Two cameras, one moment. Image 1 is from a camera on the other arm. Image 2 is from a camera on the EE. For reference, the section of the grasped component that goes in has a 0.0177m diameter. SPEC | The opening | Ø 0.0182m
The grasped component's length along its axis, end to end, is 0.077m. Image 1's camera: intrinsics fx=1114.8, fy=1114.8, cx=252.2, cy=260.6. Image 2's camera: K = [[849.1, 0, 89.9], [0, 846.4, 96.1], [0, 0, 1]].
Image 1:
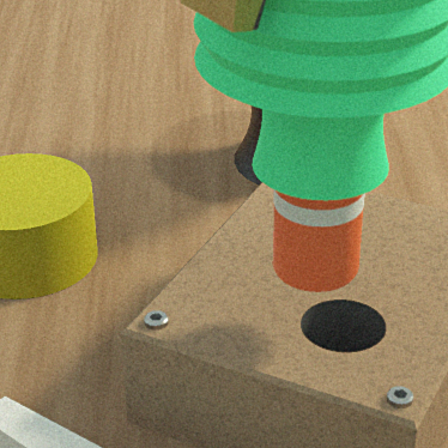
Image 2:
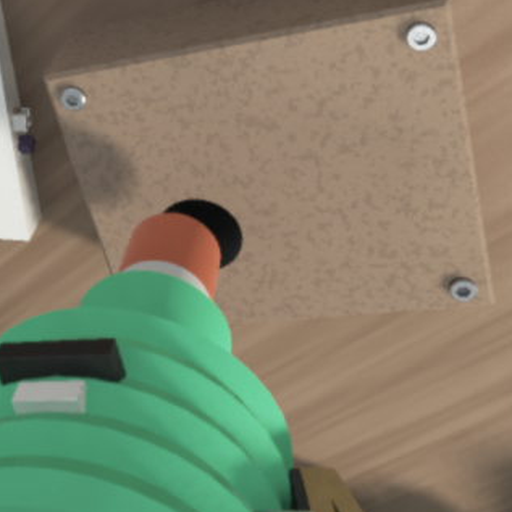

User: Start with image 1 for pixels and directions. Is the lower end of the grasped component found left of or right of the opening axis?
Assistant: left

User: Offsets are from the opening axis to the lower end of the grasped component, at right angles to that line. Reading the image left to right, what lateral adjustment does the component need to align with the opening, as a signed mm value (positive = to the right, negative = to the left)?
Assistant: +6 mm

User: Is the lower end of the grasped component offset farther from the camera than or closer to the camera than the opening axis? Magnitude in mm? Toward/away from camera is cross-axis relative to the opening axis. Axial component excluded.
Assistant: farther, 1 mm
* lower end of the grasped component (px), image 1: (315, 267)
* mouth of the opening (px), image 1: (343, 325)
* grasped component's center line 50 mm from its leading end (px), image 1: (326, 40)
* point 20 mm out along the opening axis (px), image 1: (348, 246)
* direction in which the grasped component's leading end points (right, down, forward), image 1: [-0.01, 0.82, 0.57]
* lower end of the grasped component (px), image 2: (174, 249)
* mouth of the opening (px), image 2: (198, 235)
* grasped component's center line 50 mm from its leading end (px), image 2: (119, 455)
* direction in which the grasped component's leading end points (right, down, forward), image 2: [0.24, -0.43, 0.87]
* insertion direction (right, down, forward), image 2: [0.24, -0.43, 0.87]
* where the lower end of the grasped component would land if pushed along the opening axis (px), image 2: (185, 211)
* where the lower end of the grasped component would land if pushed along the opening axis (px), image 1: (313, 320)
